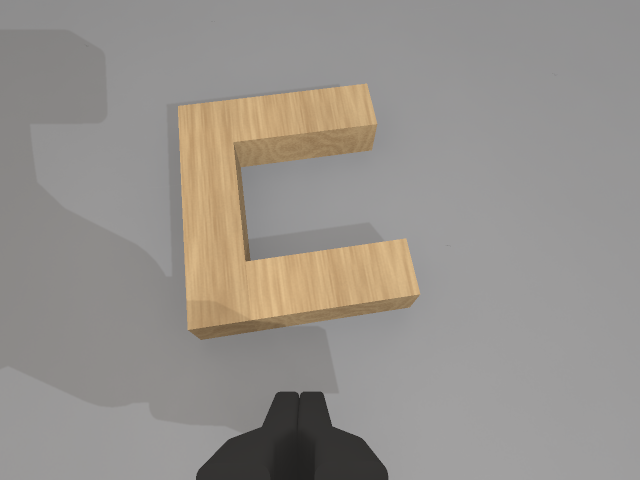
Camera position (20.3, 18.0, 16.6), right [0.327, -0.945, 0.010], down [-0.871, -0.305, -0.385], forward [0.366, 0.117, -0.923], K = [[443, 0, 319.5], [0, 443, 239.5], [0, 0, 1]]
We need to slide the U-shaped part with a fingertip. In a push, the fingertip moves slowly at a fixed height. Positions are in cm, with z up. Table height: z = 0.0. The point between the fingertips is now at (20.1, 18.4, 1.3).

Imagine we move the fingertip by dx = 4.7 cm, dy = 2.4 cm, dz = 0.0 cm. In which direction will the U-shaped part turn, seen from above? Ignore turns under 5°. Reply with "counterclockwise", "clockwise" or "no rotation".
no rotation
